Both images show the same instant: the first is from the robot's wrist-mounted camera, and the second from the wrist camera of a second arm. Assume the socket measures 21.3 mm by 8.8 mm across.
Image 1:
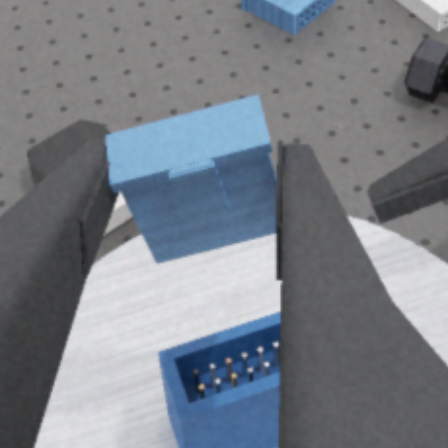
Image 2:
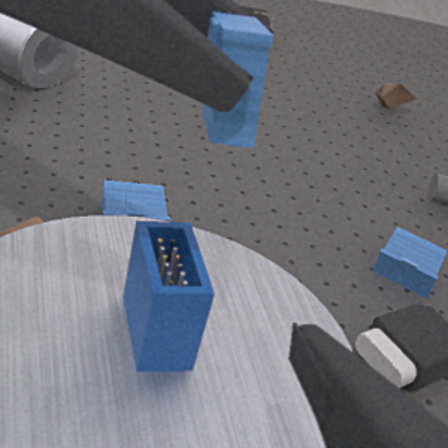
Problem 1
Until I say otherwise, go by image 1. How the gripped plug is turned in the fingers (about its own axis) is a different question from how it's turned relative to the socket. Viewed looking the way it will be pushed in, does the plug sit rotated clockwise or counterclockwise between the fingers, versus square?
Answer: counterclockwise

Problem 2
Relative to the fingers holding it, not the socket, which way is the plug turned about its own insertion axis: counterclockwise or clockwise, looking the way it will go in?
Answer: Counterclockwise

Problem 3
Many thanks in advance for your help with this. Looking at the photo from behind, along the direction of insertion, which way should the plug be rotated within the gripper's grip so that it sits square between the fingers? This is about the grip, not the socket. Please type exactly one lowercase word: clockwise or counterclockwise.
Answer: clockwise

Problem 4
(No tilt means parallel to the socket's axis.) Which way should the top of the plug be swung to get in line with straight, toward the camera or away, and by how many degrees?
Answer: Away from the camera, 3°

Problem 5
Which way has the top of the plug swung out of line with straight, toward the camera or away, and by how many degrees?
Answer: Toward the camera, 3°

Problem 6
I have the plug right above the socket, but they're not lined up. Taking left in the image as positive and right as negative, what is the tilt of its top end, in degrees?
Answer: 10°

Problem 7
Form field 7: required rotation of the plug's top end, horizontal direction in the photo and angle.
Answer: Right, 10°

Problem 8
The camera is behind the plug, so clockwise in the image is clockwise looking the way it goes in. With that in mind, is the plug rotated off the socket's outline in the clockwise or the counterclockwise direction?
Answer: It's rotated off in the clockwise direction.

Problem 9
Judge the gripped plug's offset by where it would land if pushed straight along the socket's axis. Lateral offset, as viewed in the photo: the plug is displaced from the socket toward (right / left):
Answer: Left

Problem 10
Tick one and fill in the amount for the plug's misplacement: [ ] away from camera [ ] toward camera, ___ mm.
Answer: Away from camera, 5.2 mm
